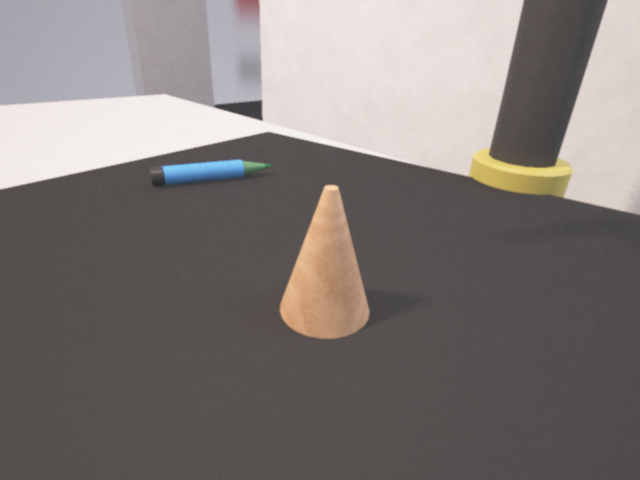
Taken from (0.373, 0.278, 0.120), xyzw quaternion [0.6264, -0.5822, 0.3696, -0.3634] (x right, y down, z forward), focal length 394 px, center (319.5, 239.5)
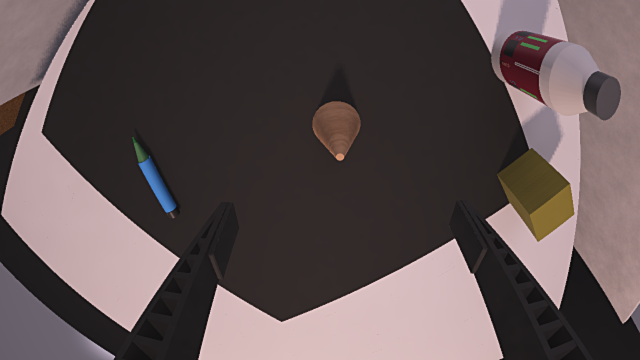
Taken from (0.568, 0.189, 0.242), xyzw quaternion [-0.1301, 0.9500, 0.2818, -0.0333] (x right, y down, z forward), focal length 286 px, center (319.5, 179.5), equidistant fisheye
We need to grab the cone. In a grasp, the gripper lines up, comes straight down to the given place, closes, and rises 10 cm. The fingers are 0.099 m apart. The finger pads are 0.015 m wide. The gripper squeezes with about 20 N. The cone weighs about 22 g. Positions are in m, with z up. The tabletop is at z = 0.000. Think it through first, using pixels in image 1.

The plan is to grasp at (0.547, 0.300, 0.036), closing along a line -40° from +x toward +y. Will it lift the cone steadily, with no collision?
Open fingertips: (195, 260) and (349, 200)
Their height above the table: 0.036 m
Way in: clear.
Between the pads: nothing. They close 0.009 m to the side of it.
Answer: No.
